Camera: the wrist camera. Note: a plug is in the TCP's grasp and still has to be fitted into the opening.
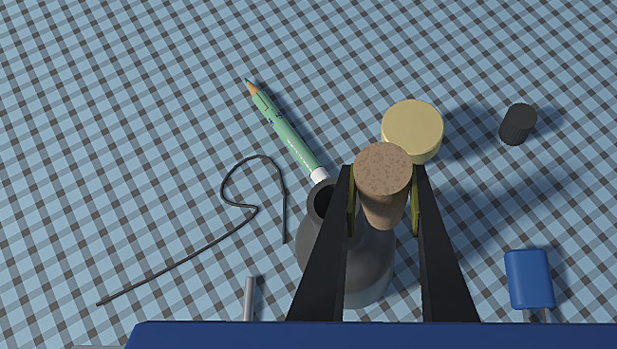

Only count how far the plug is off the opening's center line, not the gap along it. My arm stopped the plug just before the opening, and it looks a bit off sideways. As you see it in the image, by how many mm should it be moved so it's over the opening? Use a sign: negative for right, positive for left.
+19.4 mm
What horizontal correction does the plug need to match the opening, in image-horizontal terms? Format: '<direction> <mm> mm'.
left 19.4 mm
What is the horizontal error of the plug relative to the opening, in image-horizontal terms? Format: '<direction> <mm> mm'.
right 19.4 mm
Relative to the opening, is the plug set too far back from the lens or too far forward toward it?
Too far forward toward the lens, 16.2 mm.
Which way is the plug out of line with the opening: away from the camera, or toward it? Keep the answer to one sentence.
It is out of line toward the camera.
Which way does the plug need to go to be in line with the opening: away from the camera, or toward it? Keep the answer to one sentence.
It needs to go away from the camera.
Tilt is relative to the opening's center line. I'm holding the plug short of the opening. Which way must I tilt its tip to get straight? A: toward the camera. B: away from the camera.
B
